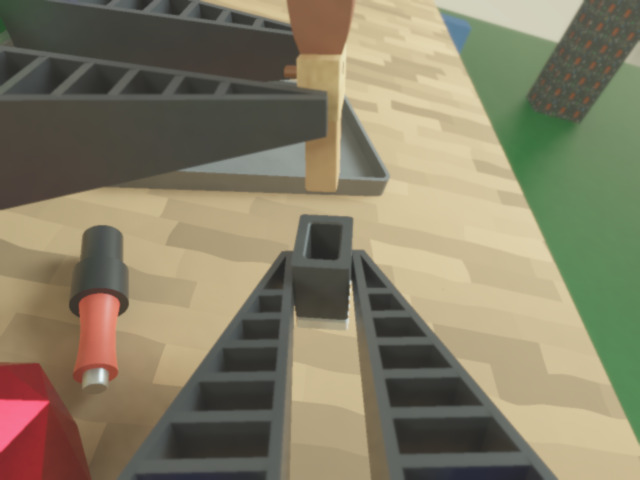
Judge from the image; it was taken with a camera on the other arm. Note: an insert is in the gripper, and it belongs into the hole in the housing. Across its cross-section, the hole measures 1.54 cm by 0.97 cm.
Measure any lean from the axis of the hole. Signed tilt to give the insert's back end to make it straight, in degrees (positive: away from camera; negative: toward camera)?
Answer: -12°
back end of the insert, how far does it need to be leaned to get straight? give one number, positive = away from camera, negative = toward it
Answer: -12°
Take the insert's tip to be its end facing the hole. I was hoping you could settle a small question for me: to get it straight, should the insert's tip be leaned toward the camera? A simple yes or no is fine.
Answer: No
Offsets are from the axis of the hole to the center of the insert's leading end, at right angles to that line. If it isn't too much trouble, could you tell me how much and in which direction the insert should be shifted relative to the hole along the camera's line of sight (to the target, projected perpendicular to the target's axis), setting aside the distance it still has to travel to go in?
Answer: 11.8 mm toward the camera
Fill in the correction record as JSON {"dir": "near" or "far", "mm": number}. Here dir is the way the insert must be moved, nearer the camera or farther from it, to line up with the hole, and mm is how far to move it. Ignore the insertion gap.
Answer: {"dir": "near", "mm": 11.8}
